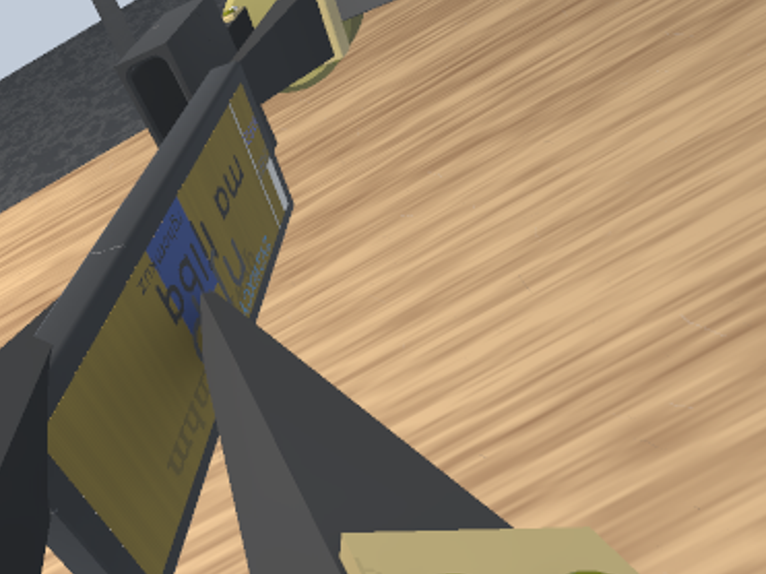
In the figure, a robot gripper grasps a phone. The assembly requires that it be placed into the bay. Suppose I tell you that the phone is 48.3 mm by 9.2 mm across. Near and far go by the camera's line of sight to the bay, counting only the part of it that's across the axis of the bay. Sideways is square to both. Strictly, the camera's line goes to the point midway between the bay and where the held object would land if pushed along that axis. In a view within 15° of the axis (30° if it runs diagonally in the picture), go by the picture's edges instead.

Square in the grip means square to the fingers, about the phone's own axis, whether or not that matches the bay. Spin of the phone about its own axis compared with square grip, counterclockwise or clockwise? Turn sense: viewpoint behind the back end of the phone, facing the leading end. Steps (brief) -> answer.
Across its leading end, its midline runs from [241, 145] to [268, 137]
Square in the fingers, that would run from [240, 139] to [268, 143]
So it's rolled about 27° counterclockwise
So: counterclockwise
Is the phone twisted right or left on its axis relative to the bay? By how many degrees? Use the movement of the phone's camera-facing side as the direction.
3° right
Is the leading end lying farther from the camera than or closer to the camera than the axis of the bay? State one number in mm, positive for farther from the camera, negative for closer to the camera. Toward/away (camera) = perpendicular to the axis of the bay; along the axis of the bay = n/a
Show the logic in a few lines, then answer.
Leading end at [254, 141], bay at [184, 141]
Gap along the axis ≈ 0.2 mm
Pushed straight in, it lands at [254, 141]
Its miss has a component of 34.7 px closer to the camera
Scale that way ≈ 2.93 px/mm
Offset = 34.7 / 2.93 = 11.8 mm
So: -11.8
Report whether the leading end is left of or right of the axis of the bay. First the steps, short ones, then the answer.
Leading end at [254, 141], bay at [184, 141]
Gap along the axis ≈ 0.2 mm
Pushed straight in, it lands at [254, 141]
Its miss has a component of 61.6 px right
Scale that way ≈ 3.36 px/mm
Offset = 61.6 / 3.36 = 18.3 mm
So: right
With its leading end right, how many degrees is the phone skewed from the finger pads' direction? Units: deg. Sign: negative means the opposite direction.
+22
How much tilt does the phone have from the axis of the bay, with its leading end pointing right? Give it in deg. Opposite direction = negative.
0
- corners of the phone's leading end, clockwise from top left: [211, 70], [238, 61], [293, 205], [268, 210]
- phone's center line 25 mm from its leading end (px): [233, 188]
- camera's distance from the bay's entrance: 19.4 cm
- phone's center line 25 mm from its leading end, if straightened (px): [232, 188]
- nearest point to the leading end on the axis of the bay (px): [183, 142]
